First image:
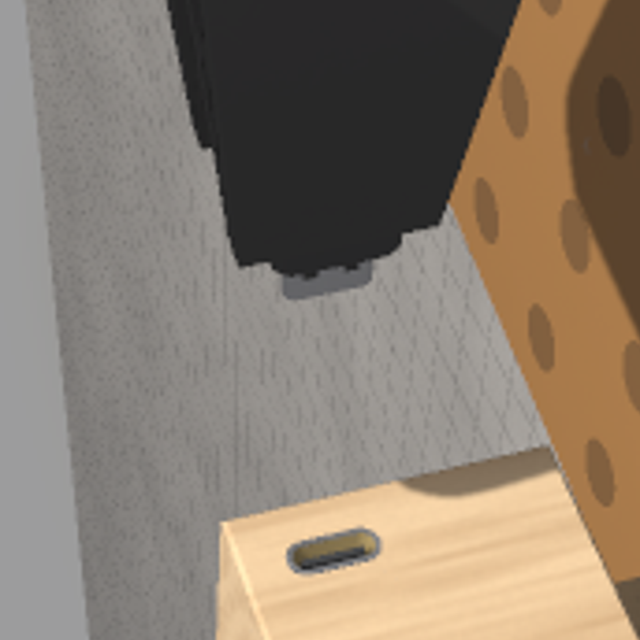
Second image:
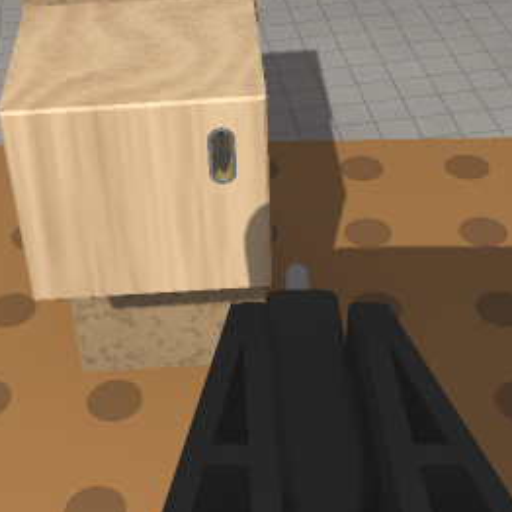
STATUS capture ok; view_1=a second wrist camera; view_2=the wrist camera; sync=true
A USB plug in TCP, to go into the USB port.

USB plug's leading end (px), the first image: [326, 284]
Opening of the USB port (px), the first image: [333, 551]
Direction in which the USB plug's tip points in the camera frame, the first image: [0.01, 0.45, 0.89]
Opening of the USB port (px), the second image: [222, 156]
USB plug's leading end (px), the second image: [295, 290]
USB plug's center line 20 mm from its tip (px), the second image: [308, 403]
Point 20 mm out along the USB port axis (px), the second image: [227, 240]
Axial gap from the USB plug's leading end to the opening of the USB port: 31.1 mm
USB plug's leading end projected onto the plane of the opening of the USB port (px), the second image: [276, 151]
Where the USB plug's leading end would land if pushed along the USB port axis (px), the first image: [305, 489]

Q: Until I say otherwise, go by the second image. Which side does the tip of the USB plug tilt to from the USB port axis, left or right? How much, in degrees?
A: 1° right

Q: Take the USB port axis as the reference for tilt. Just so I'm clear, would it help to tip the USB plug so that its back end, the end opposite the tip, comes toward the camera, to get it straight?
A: No

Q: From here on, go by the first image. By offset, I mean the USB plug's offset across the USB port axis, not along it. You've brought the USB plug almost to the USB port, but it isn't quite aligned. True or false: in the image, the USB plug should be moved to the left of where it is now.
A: False
